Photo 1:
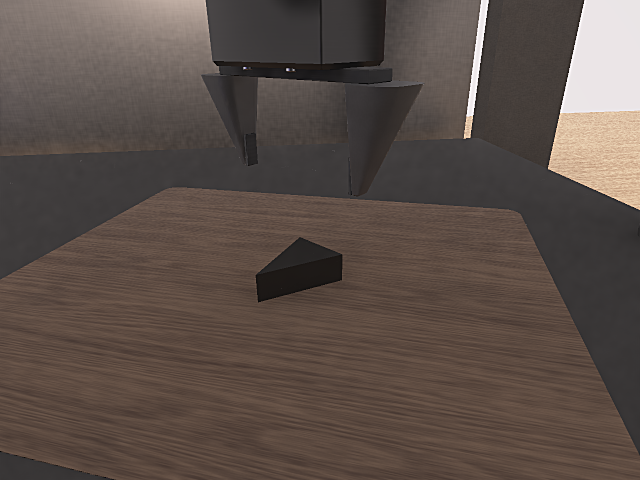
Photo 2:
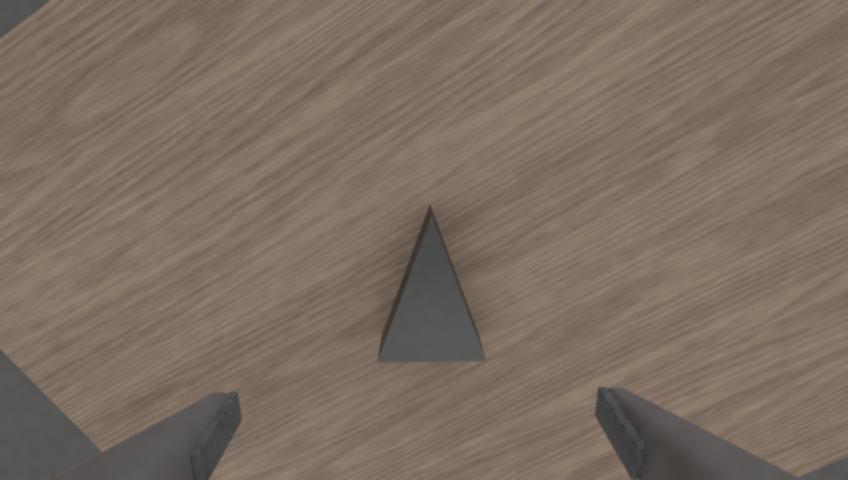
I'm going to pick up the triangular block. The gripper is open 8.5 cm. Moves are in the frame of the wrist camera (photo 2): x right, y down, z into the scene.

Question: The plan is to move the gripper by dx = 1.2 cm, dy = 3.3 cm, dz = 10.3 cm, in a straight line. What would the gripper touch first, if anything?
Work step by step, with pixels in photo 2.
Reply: Path of the gripper's tip: (419, 402) to (447, 392)
Height above the table: 7.3 cm to -1.6 cm
After 9.1 cm, a finger hits the table at (543, 399).
Answer: The table
